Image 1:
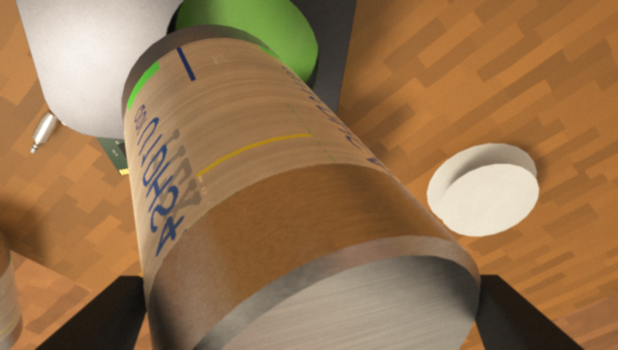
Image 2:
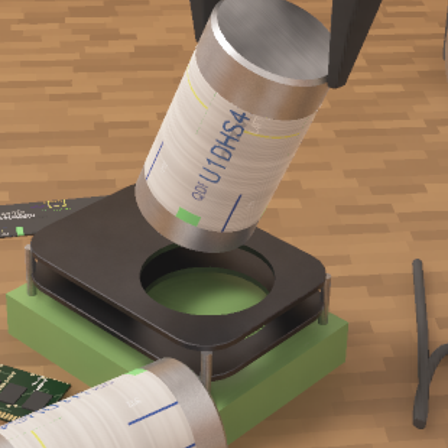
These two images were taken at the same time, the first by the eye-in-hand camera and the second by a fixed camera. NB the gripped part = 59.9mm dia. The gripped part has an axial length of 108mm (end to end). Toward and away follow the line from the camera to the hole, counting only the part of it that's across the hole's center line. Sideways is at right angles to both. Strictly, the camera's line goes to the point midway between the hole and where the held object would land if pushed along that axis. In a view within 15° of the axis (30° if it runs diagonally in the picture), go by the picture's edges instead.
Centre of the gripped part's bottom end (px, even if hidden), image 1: (211, 107)
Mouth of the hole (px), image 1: (242, 62)
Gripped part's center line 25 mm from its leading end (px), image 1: (228, 141)
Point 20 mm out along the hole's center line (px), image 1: (237, 83)
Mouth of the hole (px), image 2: (207, 275)
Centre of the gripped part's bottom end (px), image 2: (194, 207)
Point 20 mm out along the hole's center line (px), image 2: (208, 240)
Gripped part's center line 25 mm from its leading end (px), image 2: (212, 170)
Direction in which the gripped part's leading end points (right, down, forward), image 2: [-0.38, 0.72, 0.58]
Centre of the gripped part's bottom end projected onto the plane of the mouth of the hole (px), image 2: (193, 271)
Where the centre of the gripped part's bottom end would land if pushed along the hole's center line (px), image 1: (226, 66)
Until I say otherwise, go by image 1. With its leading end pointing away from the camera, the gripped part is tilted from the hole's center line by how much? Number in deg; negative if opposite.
10
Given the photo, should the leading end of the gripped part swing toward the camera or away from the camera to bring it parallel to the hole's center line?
Toward
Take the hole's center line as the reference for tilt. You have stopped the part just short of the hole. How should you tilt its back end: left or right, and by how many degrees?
Left, 20°
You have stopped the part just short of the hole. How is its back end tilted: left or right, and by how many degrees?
Right, 20°
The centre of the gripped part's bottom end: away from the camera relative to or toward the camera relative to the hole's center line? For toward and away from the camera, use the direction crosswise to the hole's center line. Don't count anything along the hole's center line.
Away
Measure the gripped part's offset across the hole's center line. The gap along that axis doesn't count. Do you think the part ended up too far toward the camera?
No
